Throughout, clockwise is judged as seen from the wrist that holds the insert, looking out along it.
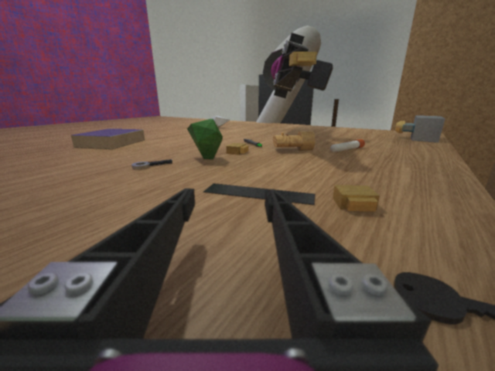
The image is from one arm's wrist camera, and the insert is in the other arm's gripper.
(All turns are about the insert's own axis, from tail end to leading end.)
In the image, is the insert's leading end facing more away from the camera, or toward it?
toward

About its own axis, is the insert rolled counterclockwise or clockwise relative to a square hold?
clockwise
